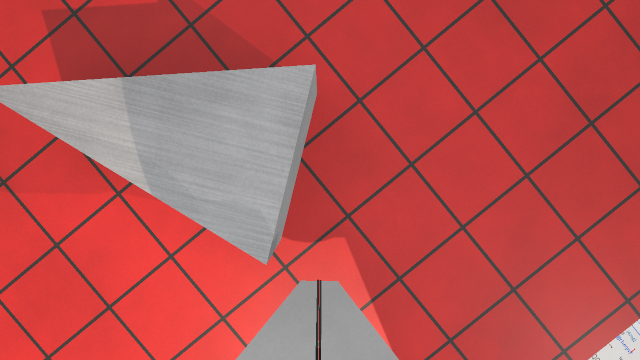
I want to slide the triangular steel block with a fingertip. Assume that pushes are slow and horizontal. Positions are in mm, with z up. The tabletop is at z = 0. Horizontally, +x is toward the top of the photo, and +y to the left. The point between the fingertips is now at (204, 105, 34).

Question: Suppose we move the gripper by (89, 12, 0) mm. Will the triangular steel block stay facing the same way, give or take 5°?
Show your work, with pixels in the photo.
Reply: The push goes from (319, 295) to (284, 43).
In the photo, it goes mostly up.
The center of mass is at (207, 144). Projected to the push's height, it's at (194, 141).
The push's line passes right of the center of mass.
Pushing up, right of the center of mass, turns it counterclockwise.
Answer: No.
